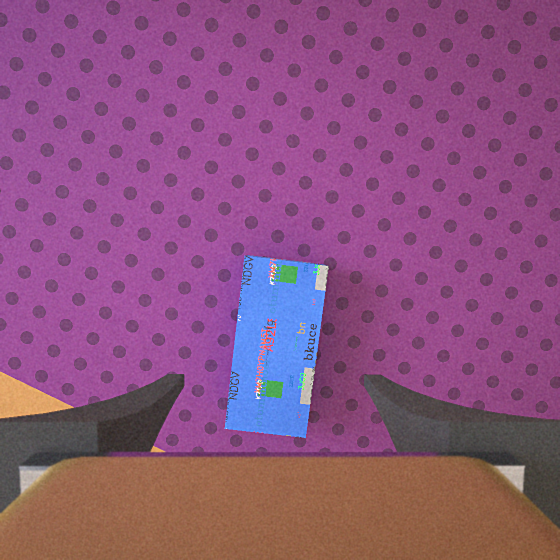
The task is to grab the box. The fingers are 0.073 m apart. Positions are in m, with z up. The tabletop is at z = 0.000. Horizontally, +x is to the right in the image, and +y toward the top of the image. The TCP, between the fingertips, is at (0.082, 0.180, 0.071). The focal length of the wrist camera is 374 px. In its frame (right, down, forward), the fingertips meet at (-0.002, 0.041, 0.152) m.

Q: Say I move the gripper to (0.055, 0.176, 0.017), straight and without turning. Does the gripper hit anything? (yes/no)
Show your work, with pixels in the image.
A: Path of the gripper's tip: (274, 379) to (225, 353)
Height above the table: 0.071 m to 0.017 m
After 0.052 m, a finger hits the box at (300, 353).
Answer: yes

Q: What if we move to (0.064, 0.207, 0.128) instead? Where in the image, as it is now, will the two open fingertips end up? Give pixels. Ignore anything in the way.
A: (55, 353) and (349, 354)

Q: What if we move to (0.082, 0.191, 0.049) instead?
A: (195, 341) and (353, 342)

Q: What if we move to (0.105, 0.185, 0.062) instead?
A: (244, 361) and (413, 362)

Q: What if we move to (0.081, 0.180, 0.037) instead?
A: (200, 357) and (346, 357)
